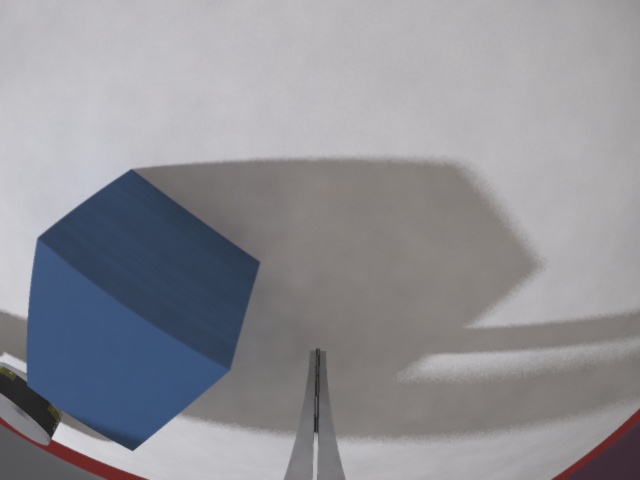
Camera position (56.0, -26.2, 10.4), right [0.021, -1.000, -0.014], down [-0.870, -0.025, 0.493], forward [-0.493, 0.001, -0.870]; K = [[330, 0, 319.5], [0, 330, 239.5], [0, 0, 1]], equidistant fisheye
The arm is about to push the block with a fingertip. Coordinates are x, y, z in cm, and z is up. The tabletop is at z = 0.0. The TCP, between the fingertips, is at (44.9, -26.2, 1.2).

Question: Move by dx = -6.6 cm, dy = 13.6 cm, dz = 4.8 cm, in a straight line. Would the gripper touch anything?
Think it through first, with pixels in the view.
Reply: Path of the gripper's tip: (317, 360) to (81, 461)
Height above the table: 1.2 cm to 6.0 cm
After 9.0 cm, a finger hits the block at (138, 445).
Answer: Yes.
